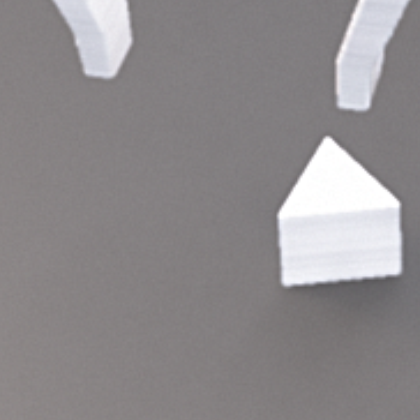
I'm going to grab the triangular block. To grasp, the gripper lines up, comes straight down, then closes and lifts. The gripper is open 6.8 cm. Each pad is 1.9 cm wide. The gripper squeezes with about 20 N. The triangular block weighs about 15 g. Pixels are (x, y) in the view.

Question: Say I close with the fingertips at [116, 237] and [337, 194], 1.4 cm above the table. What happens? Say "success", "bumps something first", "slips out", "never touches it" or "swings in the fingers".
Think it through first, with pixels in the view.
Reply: Way in: a finger hits the triangular block at [330, 141].
Answer: bumps something first
